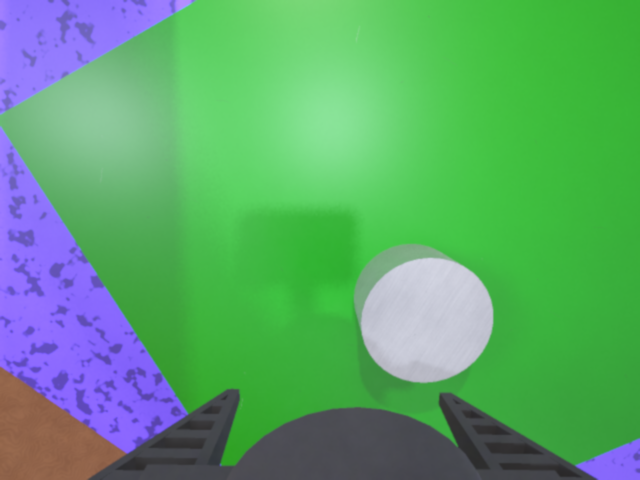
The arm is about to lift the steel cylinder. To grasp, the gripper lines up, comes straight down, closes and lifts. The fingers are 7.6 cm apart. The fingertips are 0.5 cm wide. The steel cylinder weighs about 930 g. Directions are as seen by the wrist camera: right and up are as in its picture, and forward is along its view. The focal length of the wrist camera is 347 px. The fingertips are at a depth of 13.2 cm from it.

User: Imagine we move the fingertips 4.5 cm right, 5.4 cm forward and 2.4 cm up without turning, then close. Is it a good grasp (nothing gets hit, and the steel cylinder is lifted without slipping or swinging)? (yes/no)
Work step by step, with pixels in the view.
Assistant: Open fingertips: [346, 305] and [486, 307]
Their height above the table: 2.0 cm
Way in: clear.
The fingers overlap it by 1.5 cm from their tips.
Width at the pads: 6.5 cm
Once gripped, the pads press on it head-on.
Weight: about 930 g
Center of mass: [417, 308], 0.2 cm horizontally from the middle of where it's gripped
The pads can hold that.
Answer: yes

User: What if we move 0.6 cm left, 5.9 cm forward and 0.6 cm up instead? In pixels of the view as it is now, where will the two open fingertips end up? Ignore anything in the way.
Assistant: [253, 335] and [391, 338]

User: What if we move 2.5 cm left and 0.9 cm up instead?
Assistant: [172, 372] and [372, 375]

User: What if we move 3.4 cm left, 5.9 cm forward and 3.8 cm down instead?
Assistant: [202, 416] and [340, 418]
